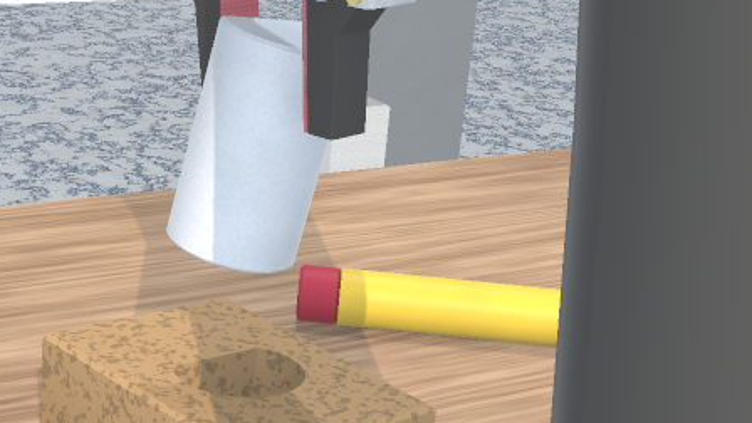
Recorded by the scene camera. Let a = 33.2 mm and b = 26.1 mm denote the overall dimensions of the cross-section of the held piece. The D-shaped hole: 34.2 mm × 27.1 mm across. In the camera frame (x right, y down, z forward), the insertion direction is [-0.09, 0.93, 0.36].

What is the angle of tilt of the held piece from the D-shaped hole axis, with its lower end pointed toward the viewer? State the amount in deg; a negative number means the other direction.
-1
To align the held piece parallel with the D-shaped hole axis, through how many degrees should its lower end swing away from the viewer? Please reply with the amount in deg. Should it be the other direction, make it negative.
-1
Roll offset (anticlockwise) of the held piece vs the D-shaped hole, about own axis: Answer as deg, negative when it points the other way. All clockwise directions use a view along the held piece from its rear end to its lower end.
0
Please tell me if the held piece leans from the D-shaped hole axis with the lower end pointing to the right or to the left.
left
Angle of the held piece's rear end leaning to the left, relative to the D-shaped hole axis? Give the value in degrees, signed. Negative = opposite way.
-10
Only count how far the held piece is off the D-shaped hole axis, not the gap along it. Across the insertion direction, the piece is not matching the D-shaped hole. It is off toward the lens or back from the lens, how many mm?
Back from the lens, 2 mm.
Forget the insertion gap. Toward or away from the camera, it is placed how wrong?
Too far away from the camera
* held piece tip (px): (230, 246)
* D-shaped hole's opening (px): (239, 370)
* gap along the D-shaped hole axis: 33 mm
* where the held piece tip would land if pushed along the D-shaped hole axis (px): (221, 366)
